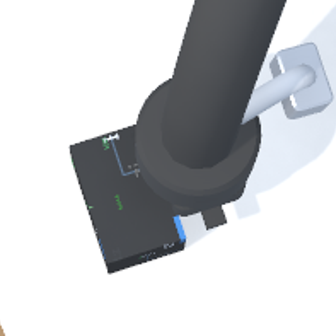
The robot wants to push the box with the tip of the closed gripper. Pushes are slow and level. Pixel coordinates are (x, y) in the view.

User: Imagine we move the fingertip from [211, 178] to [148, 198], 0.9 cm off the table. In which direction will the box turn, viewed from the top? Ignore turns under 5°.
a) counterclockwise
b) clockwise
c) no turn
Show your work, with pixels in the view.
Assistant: In the view, it goes mostly left.
The center of mass is at [127, 198]. Projected to the push's height, it's at [127, 203].
The push's line passes through the center of mass.
Pushing left, through the center of mass, slides it with almost no turn.
Answer: c
